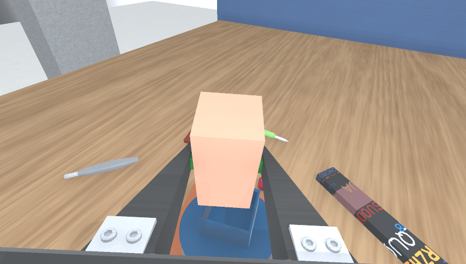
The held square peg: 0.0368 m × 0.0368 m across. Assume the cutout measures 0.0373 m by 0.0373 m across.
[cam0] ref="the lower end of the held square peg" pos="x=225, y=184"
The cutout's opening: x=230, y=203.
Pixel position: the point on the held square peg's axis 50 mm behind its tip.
x=228, y=140

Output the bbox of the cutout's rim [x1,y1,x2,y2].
[201, 181, 257, 230]

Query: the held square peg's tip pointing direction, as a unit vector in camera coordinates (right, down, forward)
[-0.05, 0.70, 0.71]

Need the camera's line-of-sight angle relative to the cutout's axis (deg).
35 deg

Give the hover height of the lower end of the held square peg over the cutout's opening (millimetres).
22.3 mm

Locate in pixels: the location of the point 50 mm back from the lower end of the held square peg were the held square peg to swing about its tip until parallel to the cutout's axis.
x=226, y=132

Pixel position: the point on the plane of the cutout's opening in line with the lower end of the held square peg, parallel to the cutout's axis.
x=225, y=201

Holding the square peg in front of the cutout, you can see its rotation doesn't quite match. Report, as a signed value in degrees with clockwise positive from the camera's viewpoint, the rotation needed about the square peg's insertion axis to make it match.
+14 degrees

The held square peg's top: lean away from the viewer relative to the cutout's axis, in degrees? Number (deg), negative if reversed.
-8

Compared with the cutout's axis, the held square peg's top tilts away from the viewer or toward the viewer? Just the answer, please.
Toward

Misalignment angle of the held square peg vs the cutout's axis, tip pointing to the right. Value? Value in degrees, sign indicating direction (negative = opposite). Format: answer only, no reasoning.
-1

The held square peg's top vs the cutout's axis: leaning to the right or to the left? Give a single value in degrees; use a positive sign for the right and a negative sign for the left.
1
